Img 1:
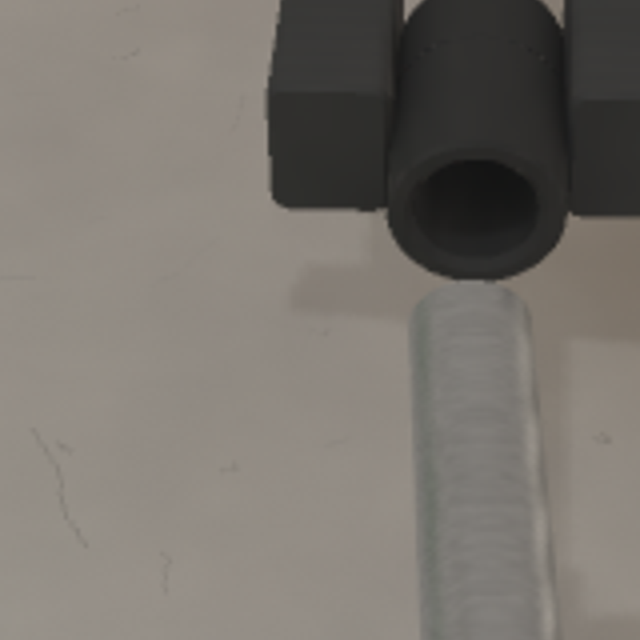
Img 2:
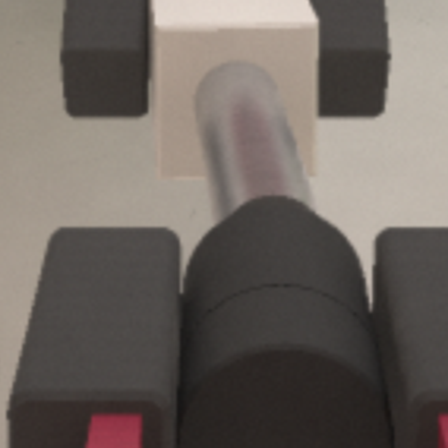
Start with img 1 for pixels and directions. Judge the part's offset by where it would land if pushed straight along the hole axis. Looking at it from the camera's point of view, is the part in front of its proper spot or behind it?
behind

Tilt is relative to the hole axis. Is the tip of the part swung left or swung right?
It's swung left.

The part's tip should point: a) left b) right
b

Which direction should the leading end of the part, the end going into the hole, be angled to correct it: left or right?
right
